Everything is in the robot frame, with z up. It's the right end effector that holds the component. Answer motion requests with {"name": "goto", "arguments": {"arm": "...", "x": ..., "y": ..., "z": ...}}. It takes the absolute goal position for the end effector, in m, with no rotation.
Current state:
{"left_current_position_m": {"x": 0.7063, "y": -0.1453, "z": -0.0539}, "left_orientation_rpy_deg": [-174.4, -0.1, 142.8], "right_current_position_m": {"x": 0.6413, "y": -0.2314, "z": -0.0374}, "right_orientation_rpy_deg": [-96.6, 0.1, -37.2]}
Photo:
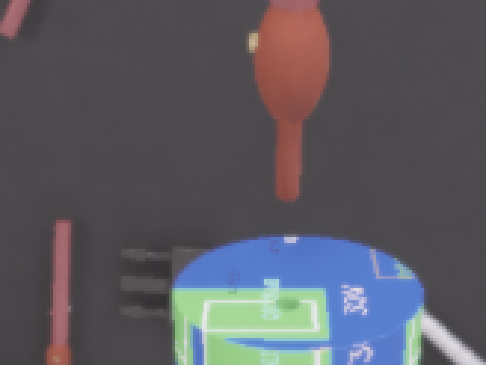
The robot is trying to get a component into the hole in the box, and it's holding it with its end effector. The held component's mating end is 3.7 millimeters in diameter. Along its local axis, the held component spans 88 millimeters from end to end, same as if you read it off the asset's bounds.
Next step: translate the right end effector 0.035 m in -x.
{"name": "goto", "arguments": {"arm": "right", "x": 0.6063, "y": -0.2314, "z": -0.0374}}
